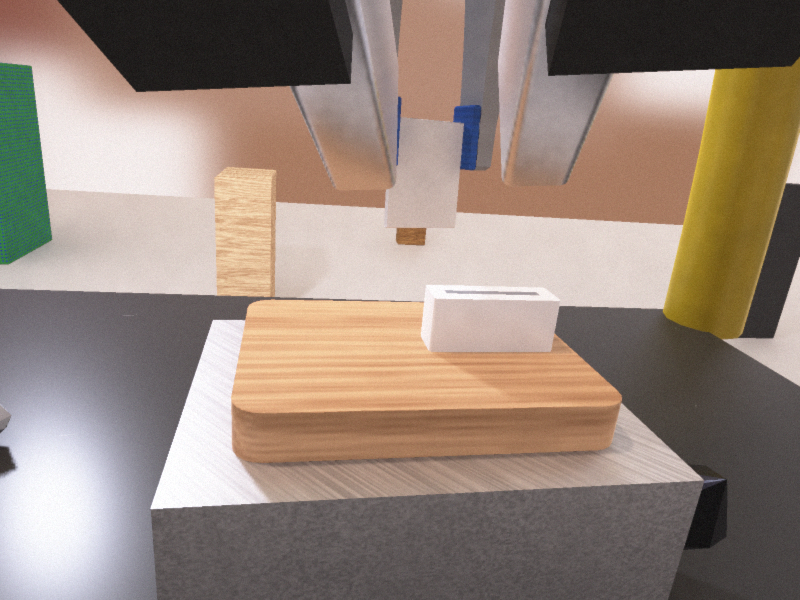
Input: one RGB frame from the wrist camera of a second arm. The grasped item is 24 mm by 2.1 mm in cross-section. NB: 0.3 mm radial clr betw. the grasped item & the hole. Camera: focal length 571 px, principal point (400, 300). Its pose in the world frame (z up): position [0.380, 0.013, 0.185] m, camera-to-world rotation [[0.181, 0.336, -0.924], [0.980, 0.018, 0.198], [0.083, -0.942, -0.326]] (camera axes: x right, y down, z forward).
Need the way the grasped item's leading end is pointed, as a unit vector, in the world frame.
[0.08, 0.01, -1.00]

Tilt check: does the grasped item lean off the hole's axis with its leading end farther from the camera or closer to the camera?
Closer

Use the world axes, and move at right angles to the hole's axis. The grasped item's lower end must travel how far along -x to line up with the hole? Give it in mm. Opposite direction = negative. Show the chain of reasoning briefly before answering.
Move right ≈ 21.9 mm, along [0.29, 0.96, 0.00]
Move farther from the camera ≈ -37.3 mm, along [-0.96, 0.29, 0.00]
x: 21.9 × 0.29 + -37.3 × -0.96 = 42.2 mm
=> -42.2

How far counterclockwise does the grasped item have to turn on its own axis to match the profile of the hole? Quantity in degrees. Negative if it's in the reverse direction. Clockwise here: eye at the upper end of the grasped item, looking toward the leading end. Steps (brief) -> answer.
Across its leading end, its midline runs from (385, 227) to (453, 227)
Matched to the hole, that would run from (382, 226) to (457, 228)
So it's rolled about 16° counterclockwise
=> -16

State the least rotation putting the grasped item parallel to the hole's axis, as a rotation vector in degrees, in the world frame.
[0, 5, 0]

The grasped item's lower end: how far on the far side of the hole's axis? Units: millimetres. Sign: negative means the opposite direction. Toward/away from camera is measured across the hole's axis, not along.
37.3

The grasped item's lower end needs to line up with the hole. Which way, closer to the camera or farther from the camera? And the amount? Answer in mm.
Closer, 37.3 mm

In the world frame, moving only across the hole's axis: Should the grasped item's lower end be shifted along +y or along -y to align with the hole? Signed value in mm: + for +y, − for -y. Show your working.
Move right ≈ 21.9 mm, along [0.29, 0.96, 0.00]
Move farther from the camera ≈ -37.3 mm, along [-0.96, 0.29, 0.00]
y: 21.9 × 0.96 + -37.3 × 0.29 = 10.2 mm
=> 10.2

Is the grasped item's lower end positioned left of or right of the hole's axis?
Left

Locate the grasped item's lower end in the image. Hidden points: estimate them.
(420, 227)

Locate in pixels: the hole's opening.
(492, 292)

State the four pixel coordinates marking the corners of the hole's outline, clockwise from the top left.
(444, 290), (536, 292), (540, 295), (446, 293)

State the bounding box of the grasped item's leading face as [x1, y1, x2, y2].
[383, 226, 454, 228]

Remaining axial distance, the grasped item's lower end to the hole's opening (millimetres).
6.8 mm

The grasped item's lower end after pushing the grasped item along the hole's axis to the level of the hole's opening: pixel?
(418, 248)
